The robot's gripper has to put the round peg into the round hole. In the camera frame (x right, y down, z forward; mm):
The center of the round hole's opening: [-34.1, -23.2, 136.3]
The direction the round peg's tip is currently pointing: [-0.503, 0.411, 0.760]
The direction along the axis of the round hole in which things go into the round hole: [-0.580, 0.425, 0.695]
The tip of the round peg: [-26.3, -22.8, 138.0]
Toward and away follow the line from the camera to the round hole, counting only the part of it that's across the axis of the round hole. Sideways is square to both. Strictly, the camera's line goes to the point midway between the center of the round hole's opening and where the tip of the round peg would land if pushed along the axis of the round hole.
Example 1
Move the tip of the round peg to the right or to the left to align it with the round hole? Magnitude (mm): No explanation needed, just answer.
7 mm left

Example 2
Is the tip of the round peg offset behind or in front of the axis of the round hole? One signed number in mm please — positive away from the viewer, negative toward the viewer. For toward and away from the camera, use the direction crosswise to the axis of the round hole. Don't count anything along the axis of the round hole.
3

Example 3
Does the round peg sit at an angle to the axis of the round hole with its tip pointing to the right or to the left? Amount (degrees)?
4 degrees right
